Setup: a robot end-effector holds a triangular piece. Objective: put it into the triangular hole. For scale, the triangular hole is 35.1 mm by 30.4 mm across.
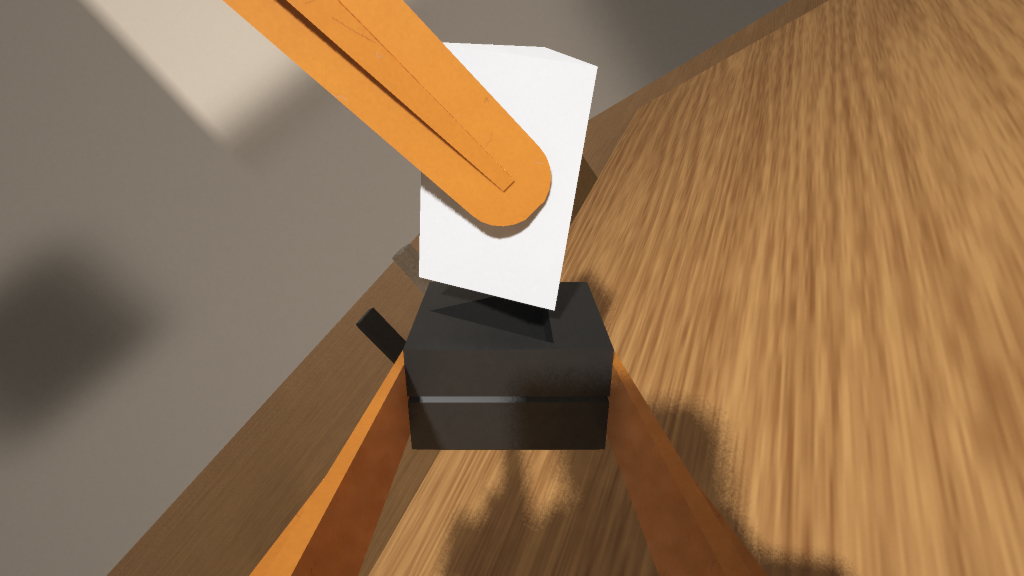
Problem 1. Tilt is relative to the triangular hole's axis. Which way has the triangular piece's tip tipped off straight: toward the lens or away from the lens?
Away from the lens, by 7.4°.

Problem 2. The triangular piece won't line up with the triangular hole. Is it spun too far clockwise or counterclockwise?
It's spun 13.2° too far counterclockwise.

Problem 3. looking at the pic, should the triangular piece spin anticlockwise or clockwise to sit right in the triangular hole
clockwise

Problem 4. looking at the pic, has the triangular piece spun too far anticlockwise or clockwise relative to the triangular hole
anticlockwise

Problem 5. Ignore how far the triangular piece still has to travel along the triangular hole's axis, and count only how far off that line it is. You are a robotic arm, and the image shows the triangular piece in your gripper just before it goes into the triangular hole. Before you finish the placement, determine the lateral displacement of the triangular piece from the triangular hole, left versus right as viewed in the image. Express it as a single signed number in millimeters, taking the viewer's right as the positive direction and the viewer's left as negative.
-2.7 mm

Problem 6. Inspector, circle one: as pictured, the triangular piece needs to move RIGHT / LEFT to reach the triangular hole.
Right

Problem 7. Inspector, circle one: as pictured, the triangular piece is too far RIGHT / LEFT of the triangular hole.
Left

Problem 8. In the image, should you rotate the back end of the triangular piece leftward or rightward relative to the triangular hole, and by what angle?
Leftward, 5.9°

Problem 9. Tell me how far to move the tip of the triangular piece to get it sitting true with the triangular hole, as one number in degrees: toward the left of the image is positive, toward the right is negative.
-5.9°

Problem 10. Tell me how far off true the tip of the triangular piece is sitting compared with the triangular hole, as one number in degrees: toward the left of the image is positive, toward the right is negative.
5.9°
